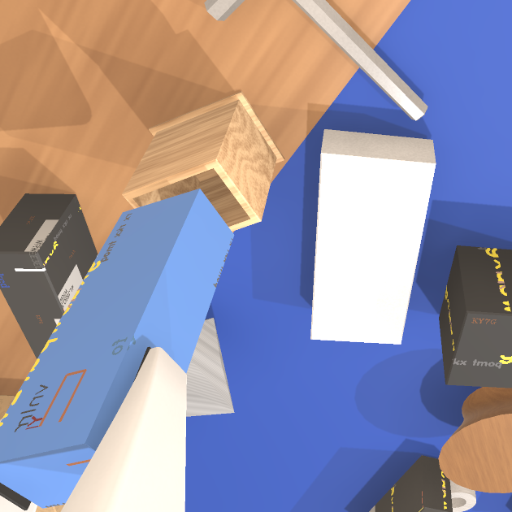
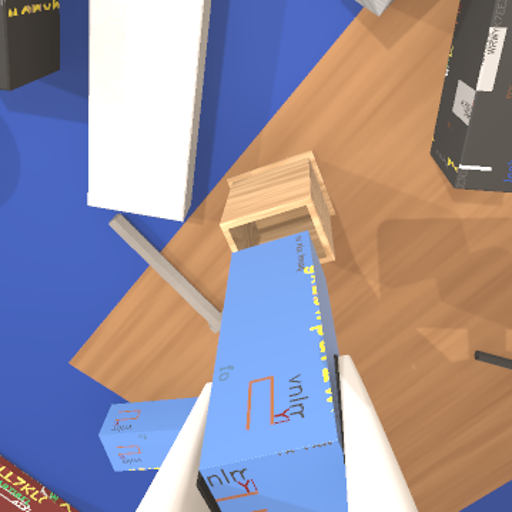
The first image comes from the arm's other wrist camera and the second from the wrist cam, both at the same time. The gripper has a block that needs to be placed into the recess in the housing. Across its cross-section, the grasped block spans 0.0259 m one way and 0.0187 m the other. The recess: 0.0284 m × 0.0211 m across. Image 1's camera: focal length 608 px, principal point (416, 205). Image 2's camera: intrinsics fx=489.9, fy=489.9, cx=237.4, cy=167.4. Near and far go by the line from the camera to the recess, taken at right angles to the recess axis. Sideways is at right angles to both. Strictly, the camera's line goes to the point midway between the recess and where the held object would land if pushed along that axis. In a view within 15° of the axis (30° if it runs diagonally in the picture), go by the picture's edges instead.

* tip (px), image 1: (179, 223)
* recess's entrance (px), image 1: (192, 208)
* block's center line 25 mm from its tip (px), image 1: (150, 286)
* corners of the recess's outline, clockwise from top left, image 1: (132, 198), (213, 168), (250, 219), (174, 246)
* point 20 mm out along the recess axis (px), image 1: (175, 252)
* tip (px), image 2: (278, 265)
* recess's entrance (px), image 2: (277, 243)
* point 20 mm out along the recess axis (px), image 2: (274, 276)
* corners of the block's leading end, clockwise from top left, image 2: (231, 252), (308, 230), (325, 278), (251, 298)
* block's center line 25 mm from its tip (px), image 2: (279, 313)
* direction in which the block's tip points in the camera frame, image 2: [0.07, -0.35, 0.93]
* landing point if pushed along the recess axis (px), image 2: (280, 249)
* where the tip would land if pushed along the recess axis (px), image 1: (188, 202)

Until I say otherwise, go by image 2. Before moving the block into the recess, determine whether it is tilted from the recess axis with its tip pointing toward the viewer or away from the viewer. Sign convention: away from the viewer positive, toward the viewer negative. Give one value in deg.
2

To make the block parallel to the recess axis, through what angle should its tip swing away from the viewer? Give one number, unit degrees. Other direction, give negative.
-2

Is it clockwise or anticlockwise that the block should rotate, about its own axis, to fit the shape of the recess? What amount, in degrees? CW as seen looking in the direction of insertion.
2° anticlockwise

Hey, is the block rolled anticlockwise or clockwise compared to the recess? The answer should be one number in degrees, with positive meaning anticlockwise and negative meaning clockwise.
-2

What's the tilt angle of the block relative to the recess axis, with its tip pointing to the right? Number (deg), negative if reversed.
-3

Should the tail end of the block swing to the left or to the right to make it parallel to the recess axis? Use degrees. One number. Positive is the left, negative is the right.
3

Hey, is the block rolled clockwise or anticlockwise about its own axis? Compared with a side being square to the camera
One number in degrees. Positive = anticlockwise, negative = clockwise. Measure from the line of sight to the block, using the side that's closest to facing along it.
18

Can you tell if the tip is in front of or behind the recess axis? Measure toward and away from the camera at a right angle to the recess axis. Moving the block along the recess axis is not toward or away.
behind

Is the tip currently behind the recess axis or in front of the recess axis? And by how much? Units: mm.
2.4 mm behind

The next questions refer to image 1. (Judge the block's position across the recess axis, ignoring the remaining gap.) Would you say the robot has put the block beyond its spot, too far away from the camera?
No

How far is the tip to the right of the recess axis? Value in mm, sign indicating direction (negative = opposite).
-2.0
